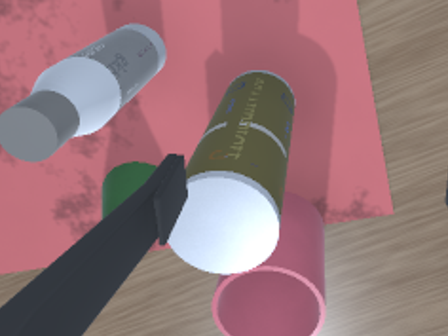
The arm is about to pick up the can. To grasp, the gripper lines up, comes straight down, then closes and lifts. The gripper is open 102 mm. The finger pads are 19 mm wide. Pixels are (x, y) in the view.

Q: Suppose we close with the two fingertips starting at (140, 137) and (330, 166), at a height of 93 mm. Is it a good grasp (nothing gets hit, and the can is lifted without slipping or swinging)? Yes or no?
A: Yes
